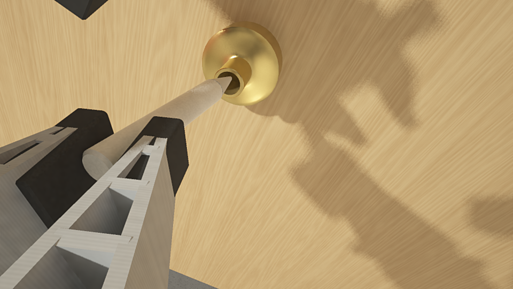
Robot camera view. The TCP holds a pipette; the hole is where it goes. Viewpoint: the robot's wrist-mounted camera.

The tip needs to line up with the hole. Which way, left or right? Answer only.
left
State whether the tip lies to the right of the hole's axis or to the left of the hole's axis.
right
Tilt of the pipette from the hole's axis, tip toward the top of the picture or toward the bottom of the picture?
down
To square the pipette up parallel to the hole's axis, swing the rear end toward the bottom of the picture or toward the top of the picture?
down
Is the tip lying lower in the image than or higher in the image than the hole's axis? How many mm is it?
higher, 4.5 mm
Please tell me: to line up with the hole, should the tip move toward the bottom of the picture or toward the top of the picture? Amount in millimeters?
down, 4.5 mm
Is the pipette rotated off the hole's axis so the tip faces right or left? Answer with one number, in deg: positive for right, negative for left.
7
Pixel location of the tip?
(230, 78)
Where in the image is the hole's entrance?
(228, 83)
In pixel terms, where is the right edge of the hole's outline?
(240, 84)
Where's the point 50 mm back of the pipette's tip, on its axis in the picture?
(182, 111)
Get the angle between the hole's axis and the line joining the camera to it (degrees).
27 degrees
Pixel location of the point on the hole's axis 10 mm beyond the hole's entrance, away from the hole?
(223, 89)
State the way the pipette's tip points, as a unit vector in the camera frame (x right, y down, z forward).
[0.32, -0.49, 0.81]
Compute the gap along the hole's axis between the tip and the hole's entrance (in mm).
3.2 mm
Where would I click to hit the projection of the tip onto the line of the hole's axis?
(226, 85)
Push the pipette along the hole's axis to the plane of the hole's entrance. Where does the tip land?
(231, 76)
